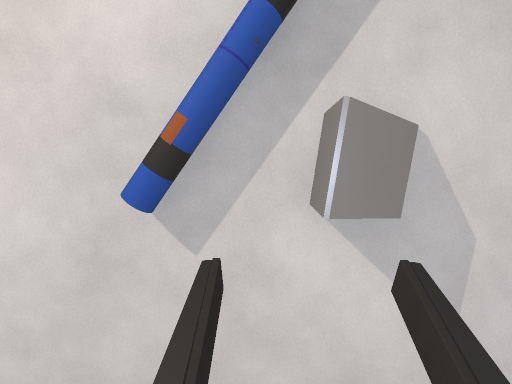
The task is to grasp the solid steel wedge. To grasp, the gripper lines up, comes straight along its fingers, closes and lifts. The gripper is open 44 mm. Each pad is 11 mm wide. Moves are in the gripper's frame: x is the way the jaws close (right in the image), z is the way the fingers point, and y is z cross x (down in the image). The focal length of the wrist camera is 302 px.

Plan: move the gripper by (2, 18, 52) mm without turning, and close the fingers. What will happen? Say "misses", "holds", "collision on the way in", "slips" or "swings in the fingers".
collision on the way in

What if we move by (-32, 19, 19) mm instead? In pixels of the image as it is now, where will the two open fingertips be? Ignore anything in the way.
(142, 271) and (268, 273)

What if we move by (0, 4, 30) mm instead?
(234, 218) and (361, 218)

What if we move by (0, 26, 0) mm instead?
(228, 334) and (376, 337)

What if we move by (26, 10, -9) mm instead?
(324, 328) and (507, 332)

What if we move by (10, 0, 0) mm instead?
(262, 273) and (436, 275)
